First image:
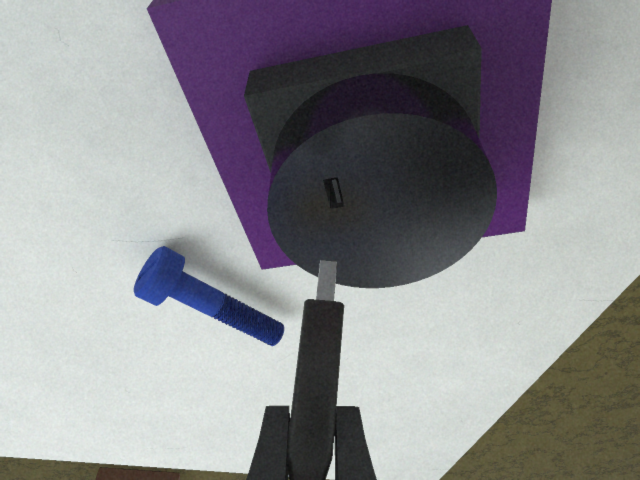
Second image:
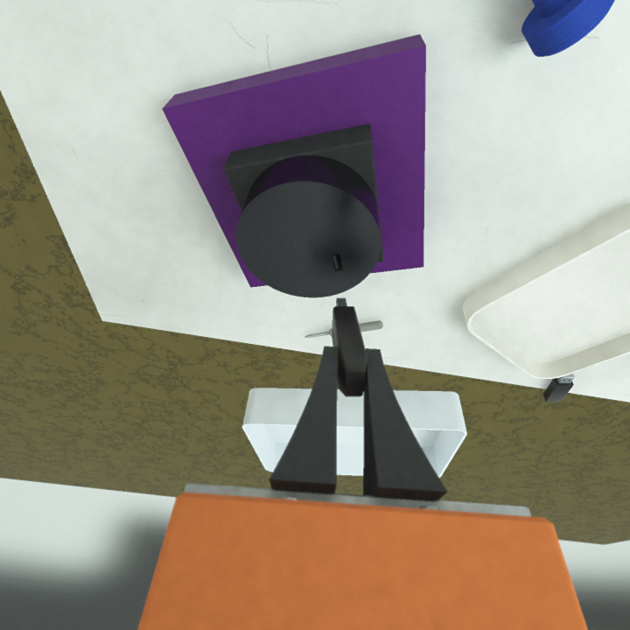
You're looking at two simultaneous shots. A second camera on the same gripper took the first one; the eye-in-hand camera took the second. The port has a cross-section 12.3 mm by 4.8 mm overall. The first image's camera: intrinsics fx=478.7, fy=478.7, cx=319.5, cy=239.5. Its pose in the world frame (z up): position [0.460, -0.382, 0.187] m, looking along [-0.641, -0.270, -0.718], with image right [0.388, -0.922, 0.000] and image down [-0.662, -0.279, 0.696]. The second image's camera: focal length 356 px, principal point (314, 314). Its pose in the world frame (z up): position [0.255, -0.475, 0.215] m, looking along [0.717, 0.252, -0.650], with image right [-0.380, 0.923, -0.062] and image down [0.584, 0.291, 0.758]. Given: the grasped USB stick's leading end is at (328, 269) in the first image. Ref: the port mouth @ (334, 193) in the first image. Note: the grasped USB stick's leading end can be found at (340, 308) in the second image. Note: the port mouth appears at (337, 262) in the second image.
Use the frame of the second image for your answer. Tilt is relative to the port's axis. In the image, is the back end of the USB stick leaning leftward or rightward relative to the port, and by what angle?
Rightward, 6°
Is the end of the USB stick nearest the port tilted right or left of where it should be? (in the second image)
left
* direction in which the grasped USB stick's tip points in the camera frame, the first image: [0.10, -0.87, 0.48]
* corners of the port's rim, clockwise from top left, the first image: (322, 179), (337, 177), (344, 206), (330, 208)
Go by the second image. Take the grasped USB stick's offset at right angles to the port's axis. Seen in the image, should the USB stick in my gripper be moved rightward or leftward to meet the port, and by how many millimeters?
Leftward, 2.2 mm
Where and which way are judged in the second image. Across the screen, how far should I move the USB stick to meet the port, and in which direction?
2.2 mm to the left
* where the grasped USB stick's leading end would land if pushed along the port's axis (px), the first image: (327, 193)
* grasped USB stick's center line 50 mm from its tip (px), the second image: (353, 379)
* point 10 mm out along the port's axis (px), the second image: (336, 275)
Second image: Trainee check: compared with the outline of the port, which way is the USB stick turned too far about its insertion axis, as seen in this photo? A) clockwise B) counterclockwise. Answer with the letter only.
A
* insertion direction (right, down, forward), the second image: [0.06, -0.76, 0.65]
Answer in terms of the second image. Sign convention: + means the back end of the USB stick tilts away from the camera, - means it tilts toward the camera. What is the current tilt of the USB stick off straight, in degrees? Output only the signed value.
-17
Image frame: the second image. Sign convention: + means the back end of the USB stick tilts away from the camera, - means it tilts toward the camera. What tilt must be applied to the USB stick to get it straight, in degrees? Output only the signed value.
+17
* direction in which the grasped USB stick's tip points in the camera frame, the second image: [-0.04, -0.53, 0.85]
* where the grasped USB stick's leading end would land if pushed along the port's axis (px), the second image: (341, 263)
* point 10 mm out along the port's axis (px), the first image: (334, 213)
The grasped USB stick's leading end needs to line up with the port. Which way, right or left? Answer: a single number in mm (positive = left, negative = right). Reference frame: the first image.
-2.2
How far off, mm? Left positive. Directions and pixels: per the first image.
2.2 mm
